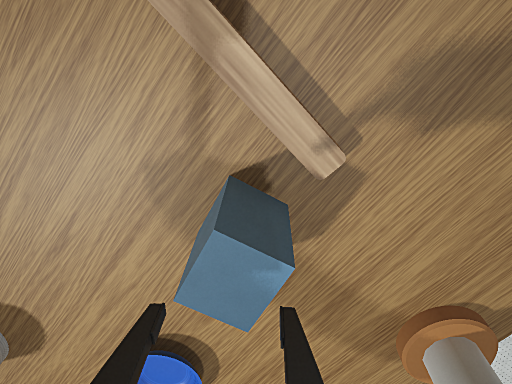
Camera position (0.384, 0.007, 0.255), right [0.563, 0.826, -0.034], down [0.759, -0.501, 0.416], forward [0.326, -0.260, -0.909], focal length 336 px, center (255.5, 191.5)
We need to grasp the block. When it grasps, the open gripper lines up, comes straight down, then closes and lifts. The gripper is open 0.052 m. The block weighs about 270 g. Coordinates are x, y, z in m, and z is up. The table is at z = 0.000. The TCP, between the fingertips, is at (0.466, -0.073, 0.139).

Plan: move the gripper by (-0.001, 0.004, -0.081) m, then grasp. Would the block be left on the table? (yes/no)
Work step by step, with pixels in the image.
Open fingertips: (203, 217) and (280, 218)
Their height above the table: 0.058 m
Way in: clear.
The fingers overlap it by 0.029 m from their tips.
They meet a corner or a slope.
That's too steep for friction to hold.
Answer: yes
